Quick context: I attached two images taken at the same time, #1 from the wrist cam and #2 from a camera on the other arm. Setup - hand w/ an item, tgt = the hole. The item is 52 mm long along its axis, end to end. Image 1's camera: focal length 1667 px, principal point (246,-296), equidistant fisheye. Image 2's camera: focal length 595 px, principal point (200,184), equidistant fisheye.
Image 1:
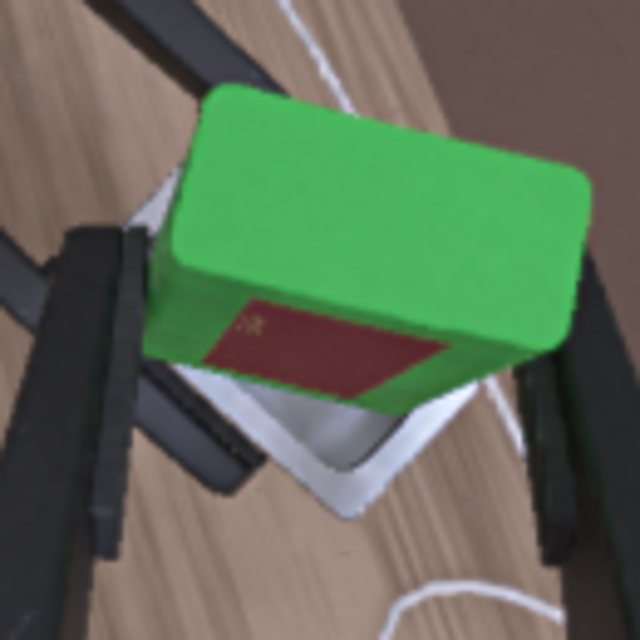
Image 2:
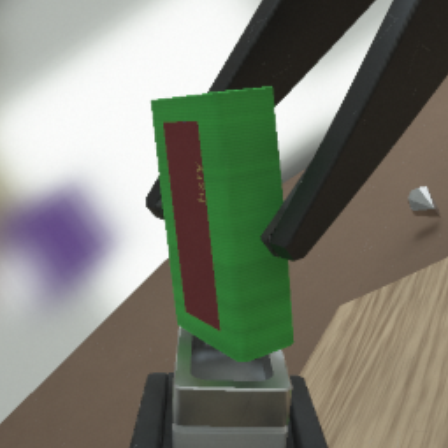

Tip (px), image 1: (285,321)
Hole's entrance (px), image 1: (287,320)
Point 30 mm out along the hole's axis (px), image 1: (297,299)
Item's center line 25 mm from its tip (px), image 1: (325,280)
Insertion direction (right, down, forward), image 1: [0.00, 0.41, 0.91]
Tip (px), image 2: (232,333)
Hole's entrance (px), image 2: (229,346)
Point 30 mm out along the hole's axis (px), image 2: (236,214)
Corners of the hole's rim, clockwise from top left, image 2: (193,317), (261,319), (275,381), (189,379)
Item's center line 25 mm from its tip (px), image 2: (220,223)
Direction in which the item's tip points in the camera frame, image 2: [0.11, 0.98, 0.15]
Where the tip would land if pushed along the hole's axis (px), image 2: (231,346)
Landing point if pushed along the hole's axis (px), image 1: (284,323)
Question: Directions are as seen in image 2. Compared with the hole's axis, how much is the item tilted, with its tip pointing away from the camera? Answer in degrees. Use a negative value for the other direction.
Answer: -1
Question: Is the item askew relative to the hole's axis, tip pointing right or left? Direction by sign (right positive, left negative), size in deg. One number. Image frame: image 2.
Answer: +8
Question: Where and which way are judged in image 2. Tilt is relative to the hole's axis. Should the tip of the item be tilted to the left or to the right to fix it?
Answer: The tip should be tilted to the left.
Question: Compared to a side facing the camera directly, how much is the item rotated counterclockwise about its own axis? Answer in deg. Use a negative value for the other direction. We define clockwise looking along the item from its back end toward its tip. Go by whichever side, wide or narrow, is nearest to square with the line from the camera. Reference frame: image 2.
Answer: +30
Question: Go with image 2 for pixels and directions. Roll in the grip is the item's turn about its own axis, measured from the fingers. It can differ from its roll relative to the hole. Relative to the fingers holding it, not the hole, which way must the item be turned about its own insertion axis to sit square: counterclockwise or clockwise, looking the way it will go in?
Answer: Counterclockwise
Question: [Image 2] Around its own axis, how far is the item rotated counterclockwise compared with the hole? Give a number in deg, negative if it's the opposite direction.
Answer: +29
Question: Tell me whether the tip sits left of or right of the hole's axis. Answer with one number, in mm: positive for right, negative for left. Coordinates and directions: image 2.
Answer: 0
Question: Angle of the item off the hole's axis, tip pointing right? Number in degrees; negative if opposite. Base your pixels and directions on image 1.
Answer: -6
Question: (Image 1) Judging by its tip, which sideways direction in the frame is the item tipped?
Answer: Left
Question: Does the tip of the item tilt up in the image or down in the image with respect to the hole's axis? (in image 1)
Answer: Down
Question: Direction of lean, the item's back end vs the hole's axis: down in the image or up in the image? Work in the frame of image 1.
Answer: Up
